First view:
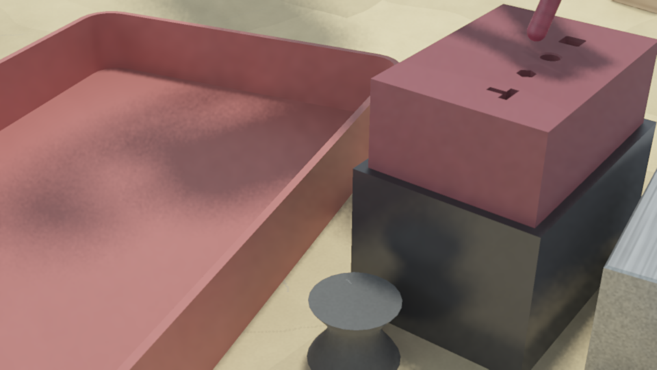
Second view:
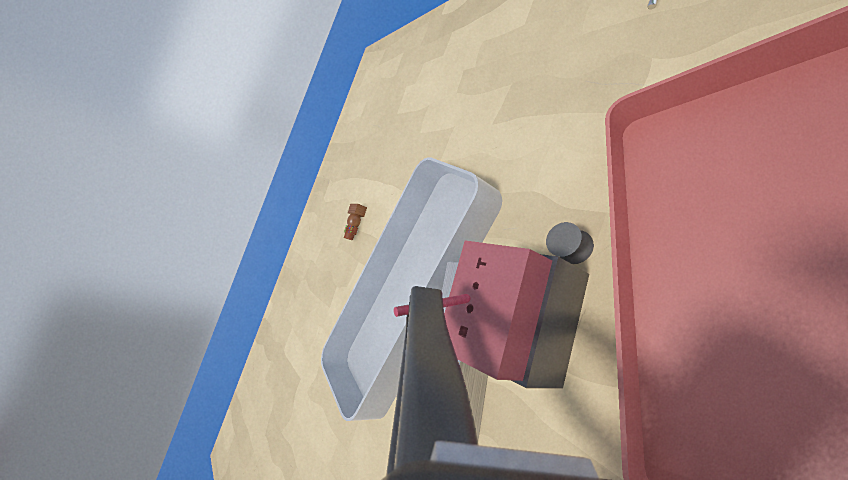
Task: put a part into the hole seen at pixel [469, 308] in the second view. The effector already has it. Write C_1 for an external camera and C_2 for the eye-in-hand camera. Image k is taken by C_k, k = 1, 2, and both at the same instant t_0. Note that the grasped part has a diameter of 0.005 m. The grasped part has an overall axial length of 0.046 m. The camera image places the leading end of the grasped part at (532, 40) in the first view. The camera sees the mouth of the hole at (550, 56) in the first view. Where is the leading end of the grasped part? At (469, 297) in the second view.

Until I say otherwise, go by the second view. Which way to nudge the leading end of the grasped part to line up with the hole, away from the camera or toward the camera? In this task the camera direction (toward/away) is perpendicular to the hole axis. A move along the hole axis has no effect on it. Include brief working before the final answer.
The second view: tip at (469, 297), hole at (469, 308)
The first view: tip at (532, 40), hole at (550, 56)
Let g be the gap along the axis, d the offset away from the second view's camera, and s the offset downward in the second view
s ≈ -5.9 mm
In the second view it looks 1.2 mm out along the axis: 0.64 g + 0.77 d + 0.02 s = 1.2
In the first view it looks 3.6 mm out along the axis: 0.93 g - 0.13 d + 0.35 s = 3.6
Solving: g = 5.7 mm, d = -3.0 mm
Final answer: away
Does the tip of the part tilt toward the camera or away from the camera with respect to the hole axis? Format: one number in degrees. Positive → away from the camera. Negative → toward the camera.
-11
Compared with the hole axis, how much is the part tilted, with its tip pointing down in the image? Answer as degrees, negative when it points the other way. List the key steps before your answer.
Tip at (469, 297)
30 mm back along its center line: (423, 306)
If it were straight, that would be at (432, 287)
The difference has a component of 21.0 px down in the image
At about 1.97 px/mm, that's 21.0 / 1.97 = 10.7 mm
Its rear end leans asin(10.7 / 30) = 21° that way, so its tip points up in the image
Final answer: -21
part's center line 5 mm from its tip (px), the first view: (541, 22)
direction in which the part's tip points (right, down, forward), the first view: [-0.35, 0.89, 0.30]
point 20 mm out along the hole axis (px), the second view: (446, 302)
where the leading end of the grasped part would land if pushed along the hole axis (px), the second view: (475, 299)
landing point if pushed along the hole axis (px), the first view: (530, 61)
